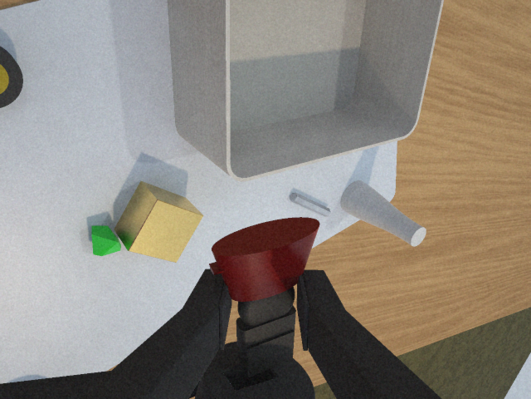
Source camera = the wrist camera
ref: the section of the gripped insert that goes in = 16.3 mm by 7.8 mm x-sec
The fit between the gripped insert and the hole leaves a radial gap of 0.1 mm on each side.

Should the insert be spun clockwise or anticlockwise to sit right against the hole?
anticlockwise

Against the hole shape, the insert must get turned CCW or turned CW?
CCW

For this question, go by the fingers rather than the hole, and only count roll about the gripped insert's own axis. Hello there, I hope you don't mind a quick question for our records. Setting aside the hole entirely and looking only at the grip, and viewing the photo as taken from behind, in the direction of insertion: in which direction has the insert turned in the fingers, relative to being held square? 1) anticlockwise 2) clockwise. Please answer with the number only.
1

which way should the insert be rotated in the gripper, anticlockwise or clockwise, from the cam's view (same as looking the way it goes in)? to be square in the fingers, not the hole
clockwise

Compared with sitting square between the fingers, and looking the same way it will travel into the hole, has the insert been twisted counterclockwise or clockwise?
counterclockwise

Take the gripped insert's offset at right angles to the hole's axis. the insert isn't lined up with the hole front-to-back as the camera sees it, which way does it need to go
forward, toward the camera

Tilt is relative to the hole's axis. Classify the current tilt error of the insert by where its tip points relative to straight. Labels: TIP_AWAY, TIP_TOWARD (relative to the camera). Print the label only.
TIP_AWAY

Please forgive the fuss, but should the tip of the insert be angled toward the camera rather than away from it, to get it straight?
Yes

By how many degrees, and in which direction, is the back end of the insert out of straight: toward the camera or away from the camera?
16°, toward the camera

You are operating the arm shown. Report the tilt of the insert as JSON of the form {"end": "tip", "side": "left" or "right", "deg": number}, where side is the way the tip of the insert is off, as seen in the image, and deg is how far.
{"end": "tip", "side": "right", "deg": 12}

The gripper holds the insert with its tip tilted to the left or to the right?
The tip is tilted to the right.

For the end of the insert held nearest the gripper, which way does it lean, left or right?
left

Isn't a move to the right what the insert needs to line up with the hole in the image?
No

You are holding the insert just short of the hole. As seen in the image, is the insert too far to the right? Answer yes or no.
Yes
